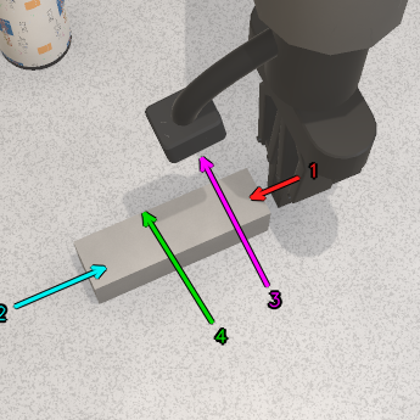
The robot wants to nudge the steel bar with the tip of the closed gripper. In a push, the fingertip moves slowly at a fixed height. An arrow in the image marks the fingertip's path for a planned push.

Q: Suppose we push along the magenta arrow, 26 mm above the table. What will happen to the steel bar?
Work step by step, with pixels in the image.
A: The push goes from (267, 285) to (202, 159).
In the image, it goes mostly up.
The center of mass is at (173, 235). Projected to the push's height, it's at (172, 230).
The push's line passes right of the center of mass.
Pushing up, right of the center of mass, turns it counterclockwise.
Answer: It slides, and turns counterclockwise by about 50° (seen from above).
